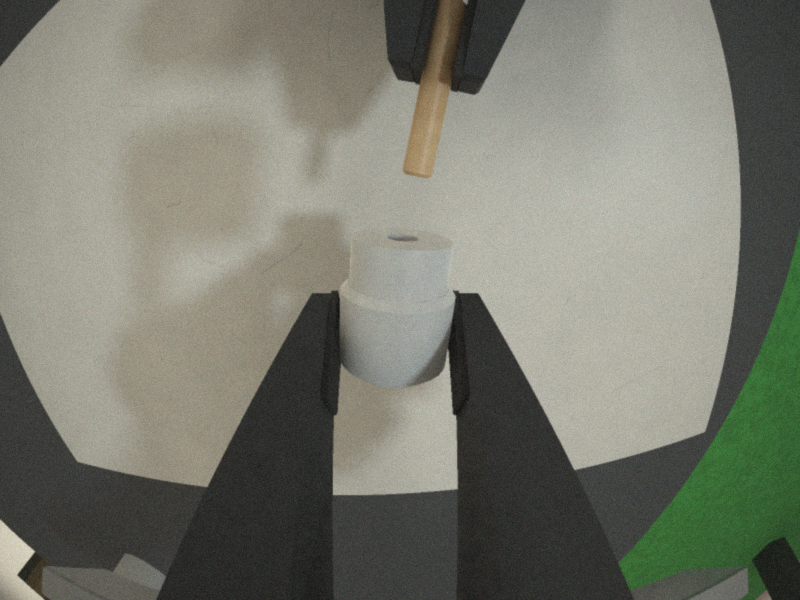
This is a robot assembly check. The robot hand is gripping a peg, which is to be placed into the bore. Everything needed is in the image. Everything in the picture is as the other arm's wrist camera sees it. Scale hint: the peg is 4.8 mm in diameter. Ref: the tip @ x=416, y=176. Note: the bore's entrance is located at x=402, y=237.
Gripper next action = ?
Swing the peg's back end 7° left, pivoting on its tip. Move the peg 1.4 mm left and 2.0 mm farther from the camera. Then slide it straight in.

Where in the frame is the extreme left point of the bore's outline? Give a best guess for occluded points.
x=386, y=236

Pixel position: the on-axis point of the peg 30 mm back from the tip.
x=452, y=3

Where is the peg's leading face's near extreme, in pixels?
x=416, y=176

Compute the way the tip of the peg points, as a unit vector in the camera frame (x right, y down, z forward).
[-0.19, 0.92, 0.33]

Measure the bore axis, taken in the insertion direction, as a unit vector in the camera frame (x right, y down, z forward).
[-0.08, 0.93, 0.35]

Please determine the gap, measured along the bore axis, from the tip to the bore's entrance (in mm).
10.5 mm

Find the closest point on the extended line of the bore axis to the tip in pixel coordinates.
x=407, y=175

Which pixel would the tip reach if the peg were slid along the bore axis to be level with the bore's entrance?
x=410, y=241
